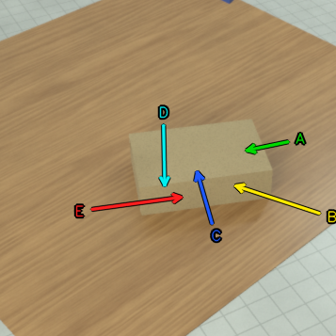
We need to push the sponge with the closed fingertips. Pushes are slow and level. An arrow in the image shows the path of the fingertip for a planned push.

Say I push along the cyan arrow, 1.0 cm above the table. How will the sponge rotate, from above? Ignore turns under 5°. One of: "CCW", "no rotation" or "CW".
CCW
